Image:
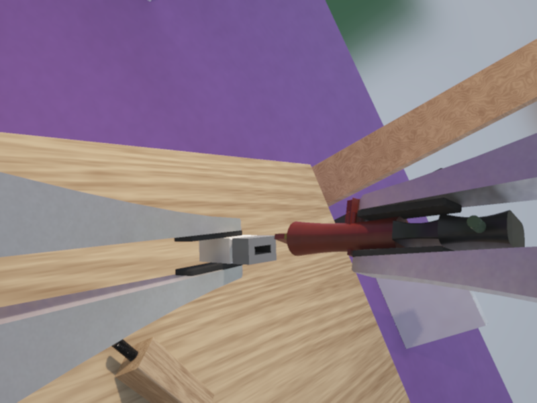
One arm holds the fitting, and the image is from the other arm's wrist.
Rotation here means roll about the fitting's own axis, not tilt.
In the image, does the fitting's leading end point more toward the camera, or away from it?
Away

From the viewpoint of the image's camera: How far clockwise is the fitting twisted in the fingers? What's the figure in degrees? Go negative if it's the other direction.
0
